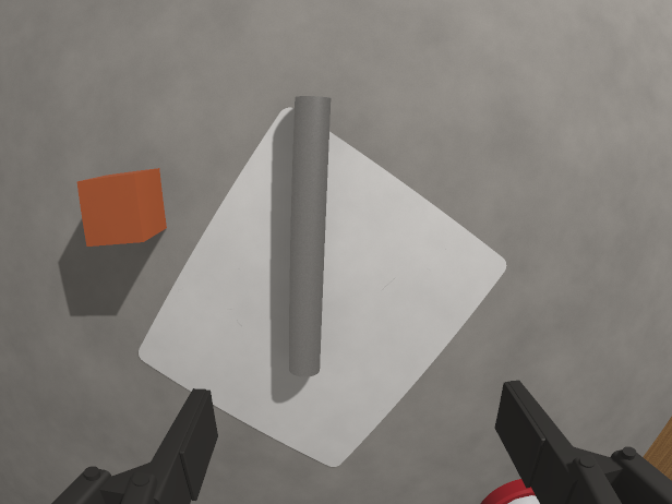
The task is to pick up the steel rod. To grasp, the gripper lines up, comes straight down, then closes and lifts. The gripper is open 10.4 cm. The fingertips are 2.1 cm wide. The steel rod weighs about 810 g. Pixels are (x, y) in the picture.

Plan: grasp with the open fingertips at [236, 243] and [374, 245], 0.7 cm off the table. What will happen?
It's held firmly, and lifts cleanly.
